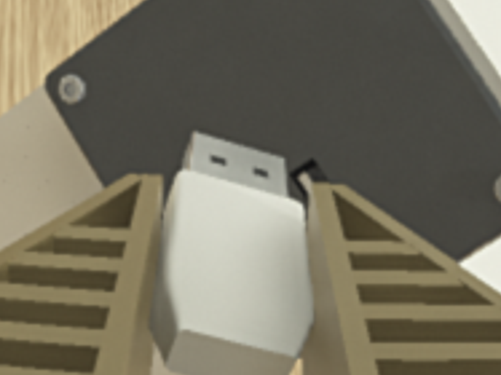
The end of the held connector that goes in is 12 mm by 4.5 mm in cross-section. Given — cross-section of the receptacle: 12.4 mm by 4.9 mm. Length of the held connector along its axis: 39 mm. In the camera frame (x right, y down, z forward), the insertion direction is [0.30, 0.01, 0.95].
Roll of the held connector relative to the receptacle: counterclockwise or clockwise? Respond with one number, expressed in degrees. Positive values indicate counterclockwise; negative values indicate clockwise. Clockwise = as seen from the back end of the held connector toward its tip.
34.3

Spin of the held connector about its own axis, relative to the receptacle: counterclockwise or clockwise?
counterclockwise

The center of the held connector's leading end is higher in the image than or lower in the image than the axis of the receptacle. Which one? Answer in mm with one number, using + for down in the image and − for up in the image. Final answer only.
-9

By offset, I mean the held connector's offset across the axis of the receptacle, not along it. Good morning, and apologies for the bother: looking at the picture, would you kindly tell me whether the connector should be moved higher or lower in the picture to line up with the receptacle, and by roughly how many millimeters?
Lower, by 9 mm

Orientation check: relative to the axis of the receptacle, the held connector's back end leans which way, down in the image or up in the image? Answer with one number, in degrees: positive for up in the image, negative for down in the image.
-21.9

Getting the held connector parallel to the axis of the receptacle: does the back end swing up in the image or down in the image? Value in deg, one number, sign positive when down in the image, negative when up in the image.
-21.9

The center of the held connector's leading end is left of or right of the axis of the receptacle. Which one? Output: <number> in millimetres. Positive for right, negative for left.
-5

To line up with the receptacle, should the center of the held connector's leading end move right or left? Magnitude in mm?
right, 5 mm

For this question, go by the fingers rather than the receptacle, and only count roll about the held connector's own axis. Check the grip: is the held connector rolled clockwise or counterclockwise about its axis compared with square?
clockwise

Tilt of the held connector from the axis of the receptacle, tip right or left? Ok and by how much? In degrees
left, 15.2°

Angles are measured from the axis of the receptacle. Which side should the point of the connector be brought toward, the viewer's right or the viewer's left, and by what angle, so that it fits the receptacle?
The viewer's right, 15.2°

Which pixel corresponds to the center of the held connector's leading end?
(234, 159)

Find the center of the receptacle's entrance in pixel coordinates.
(321, 197)

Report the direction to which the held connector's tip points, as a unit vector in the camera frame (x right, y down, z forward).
[0.02, -0.37, 0.93]

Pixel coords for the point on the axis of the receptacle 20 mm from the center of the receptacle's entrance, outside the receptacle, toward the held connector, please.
(293, 218)

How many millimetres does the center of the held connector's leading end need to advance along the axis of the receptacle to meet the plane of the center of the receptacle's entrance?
Can't tell exactly when looking along the axis: about 26 to 41 mm. A side view would help.

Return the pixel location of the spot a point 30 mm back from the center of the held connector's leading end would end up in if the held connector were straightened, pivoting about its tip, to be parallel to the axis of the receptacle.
(141, 193)

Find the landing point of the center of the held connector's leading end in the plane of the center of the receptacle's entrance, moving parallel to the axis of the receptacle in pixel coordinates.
(293, 138)

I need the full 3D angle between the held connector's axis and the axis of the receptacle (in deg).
27.1°
